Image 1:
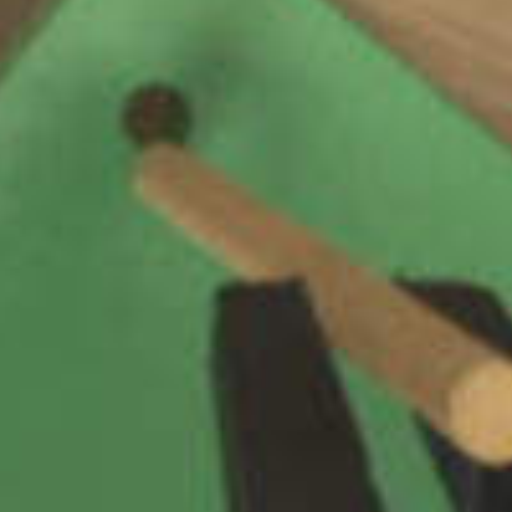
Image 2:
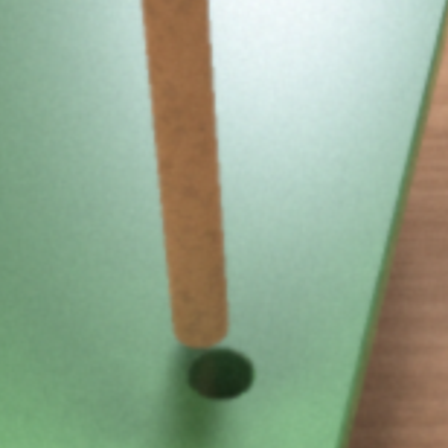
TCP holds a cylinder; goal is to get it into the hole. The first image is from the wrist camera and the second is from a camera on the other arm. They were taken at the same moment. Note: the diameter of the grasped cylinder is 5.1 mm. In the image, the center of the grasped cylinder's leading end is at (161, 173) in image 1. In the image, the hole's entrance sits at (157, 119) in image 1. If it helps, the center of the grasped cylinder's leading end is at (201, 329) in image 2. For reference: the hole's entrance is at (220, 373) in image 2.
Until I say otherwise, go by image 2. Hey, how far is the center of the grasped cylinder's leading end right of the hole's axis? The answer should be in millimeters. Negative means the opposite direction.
-1.8
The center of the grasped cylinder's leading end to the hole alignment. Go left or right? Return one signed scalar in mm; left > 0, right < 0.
-1.8
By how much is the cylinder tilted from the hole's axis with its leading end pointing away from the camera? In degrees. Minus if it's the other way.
-1
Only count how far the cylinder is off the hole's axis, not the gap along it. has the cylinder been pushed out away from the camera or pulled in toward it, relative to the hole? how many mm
pushed out away from the camera, 3.8 mm
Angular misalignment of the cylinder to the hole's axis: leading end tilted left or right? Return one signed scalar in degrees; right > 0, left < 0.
3
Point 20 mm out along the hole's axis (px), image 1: (220, 157)
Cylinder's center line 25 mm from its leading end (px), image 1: (259, 243)
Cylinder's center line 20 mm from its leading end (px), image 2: (187, 162)
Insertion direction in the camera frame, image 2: [0.03, 0.53, 0.84]
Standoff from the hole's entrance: 1.7 mm
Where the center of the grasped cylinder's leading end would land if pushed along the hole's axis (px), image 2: (201, 342)
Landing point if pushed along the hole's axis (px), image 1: (156, 170)
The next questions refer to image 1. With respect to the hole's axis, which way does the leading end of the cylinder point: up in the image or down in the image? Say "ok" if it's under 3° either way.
ok
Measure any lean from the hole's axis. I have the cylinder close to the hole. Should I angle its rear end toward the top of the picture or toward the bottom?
Top
